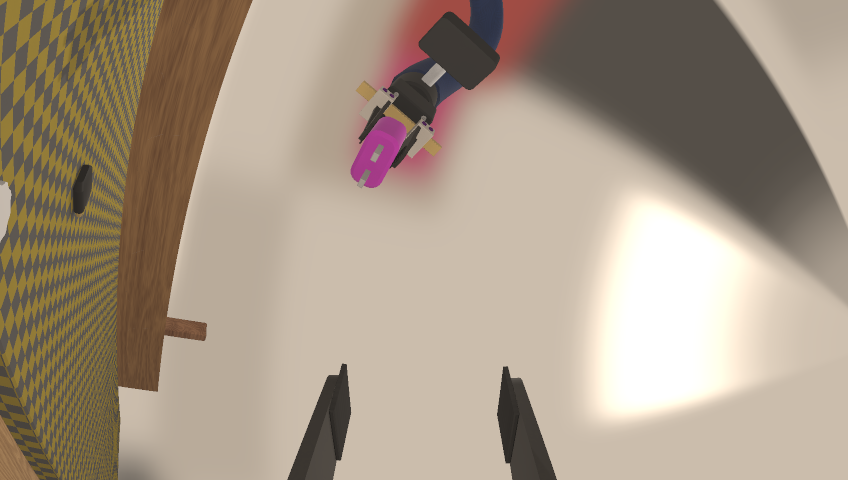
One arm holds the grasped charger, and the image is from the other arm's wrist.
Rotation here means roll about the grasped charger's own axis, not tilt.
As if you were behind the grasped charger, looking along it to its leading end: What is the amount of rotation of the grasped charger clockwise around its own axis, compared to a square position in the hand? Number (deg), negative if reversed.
13
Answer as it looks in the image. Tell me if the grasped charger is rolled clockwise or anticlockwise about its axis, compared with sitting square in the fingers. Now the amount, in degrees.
Anticlockwise, 13 degrees
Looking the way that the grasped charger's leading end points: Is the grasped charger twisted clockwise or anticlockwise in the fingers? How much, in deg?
Clockwise, 13 degrees
